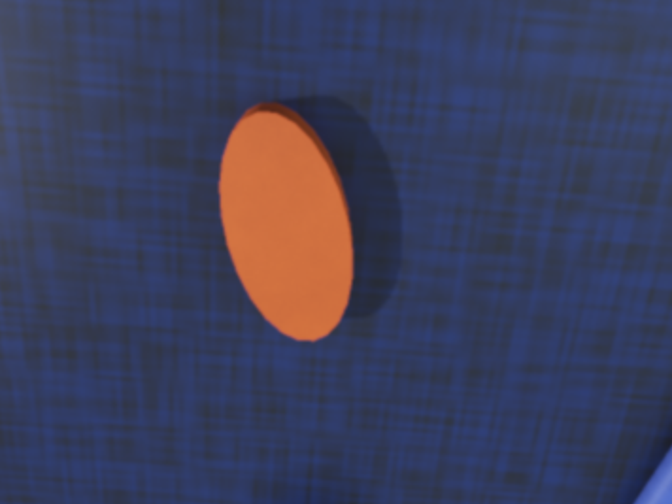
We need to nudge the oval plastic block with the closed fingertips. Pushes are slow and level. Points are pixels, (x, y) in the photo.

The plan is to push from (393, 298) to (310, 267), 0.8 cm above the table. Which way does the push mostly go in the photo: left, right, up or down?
left

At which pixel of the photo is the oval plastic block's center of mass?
(288, 226)

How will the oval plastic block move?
It slides, and turns clockwise by about 15° (seen from above).
